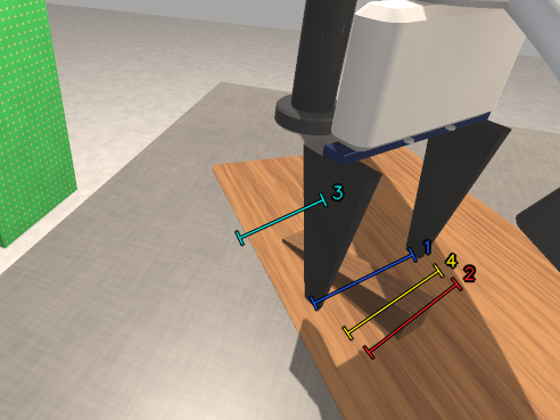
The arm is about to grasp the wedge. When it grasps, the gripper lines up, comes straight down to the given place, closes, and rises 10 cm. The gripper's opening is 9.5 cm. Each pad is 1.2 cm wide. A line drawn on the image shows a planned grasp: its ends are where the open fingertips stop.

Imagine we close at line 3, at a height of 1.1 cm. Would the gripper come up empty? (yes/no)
yes
